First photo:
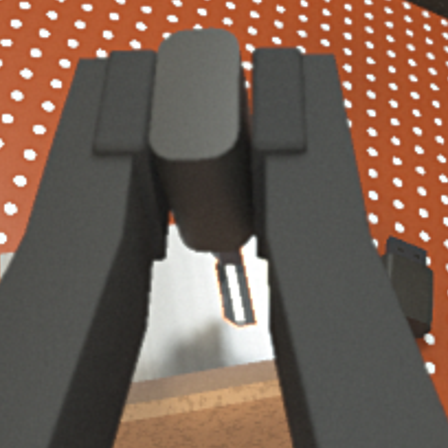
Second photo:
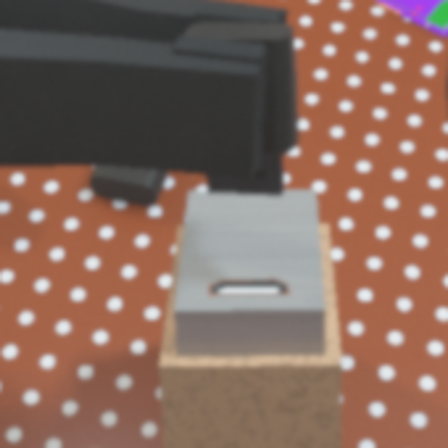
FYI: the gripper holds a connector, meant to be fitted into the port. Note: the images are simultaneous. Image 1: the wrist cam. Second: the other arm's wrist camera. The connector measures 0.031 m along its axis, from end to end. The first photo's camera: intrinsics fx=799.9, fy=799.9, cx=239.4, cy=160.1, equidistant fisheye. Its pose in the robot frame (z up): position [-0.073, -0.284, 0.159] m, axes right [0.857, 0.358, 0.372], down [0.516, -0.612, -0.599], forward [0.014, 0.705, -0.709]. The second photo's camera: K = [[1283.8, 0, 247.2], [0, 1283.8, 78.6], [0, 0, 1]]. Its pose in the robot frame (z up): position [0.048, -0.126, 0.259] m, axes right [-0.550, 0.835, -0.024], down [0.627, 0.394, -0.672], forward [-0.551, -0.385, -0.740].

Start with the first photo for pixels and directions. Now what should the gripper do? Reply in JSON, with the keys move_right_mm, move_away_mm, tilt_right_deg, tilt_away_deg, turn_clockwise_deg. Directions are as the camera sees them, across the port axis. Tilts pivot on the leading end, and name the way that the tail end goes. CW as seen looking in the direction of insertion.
{"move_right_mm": -0.2, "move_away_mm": -0.1, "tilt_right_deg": 3, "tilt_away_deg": 1, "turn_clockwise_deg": -11}
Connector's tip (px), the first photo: (226, 222)
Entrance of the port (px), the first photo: (234, 287)
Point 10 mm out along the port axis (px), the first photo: (230, 259)
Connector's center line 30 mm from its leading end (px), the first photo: (196, 93)
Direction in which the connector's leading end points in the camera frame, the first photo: [0.10, 0.55, 0.83]
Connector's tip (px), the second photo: (246, 190)
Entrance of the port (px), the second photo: (248, 287)
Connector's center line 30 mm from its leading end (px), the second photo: (239, 34)
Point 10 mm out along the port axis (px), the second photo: (247, 241)
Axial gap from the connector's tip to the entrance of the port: 20.8 mm
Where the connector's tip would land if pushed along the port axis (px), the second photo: (249, 287)
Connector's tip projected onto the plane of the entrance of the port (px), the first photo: (235, 287)
